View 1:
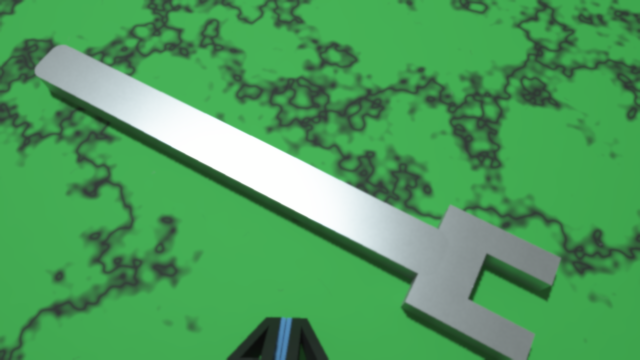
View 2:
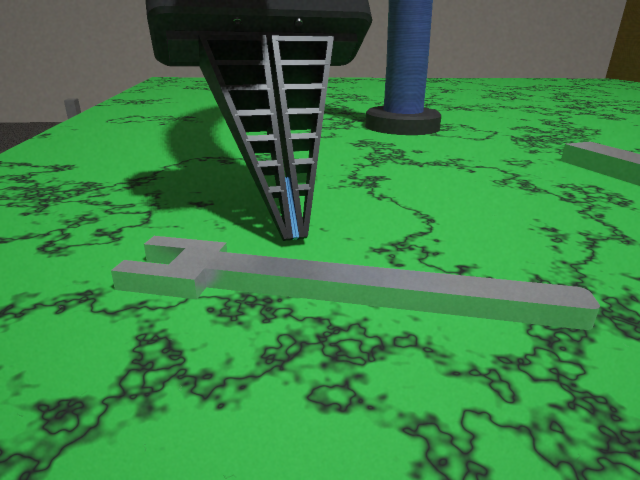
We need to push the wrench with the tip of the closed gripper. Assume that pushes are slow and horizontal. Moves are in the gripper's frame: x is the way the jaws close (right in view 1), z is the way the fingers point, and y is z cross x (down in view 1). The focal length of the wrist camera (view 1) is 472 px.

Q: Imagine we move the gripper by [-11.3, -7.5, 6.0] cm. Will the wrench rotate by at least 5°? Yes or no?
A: No

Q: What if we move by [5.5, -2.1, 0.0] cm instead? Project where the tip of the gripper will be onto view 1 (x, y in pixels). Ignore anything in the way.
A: [469, 269]

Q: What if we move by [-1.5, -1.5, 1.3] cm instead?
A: [245, 262]

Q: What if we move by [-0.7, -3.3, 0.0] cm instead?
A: [265, 224]

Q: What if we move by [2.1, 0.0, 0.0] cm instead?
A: [352, 326]
